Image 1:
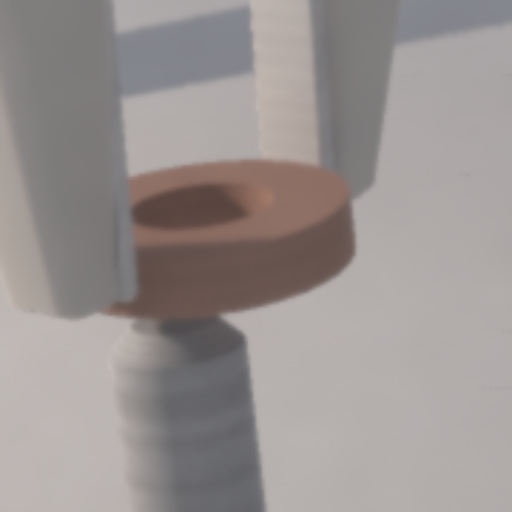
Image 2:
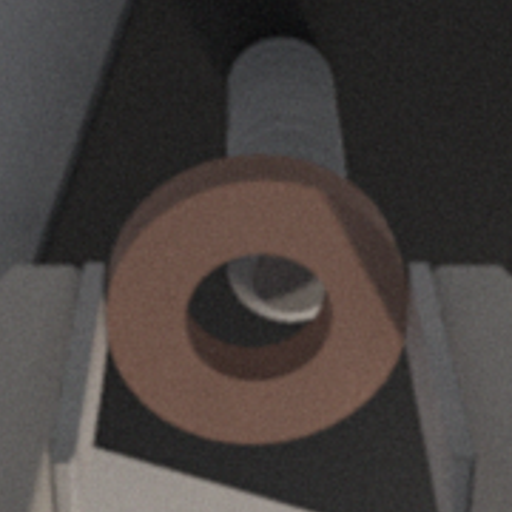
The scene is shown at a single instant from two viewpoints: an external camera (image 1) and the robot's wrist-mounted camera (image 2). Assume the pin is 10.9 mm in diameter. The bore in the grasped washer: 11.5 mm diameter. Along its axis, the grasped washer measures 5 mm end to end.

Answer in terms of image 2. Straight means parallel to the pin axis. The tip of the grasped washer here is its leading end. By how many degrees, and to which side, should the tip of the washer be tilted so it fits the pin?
3° to the right
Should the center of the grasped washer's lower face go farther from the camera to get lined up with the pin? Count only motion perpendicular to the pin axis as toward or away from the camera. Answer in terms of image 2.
yes
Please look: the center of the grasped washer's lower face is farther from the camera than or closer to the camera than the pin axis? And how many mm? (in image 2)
closer, 1.5 mm
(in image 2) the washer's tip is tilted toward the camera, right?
no
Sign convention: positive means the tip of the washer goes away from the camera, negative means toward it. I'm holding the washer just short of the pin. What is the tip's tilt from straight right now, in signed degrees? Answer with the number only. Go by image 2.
2
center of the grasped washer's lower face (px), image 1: (208, 266)
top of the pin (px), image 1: (174, 321)
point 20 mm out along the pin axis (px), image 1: (143, 71)
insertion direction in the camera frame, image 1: [0.11, 0.96, 0.25]
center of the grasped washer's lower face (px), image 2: (254, 287)
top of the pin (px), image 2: (293, 278)
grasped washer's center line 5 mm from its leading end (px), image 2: (258, 318)
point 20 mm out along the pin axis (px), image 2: (303, 420)
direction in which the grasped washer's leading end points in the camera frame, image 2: [-0.06, -0.51, 0.86]
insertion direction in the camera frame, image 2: [0.00, -0.54, 0.84]
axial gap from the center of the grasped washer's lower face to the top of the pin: 3.6 mm
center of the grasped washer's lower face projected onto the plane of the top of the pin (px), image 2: (253, 264)
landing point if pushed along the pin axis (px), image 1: (213, 311)
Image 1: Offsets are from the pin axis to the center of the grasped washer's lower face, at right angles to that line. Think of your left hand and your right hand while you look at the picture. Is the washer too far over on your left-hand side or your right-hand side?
It's too far over on the right-hand side.
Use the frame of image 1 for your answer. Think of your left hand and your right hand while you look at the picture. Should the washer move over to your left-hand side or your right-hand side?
It should move over to the left-hand side.
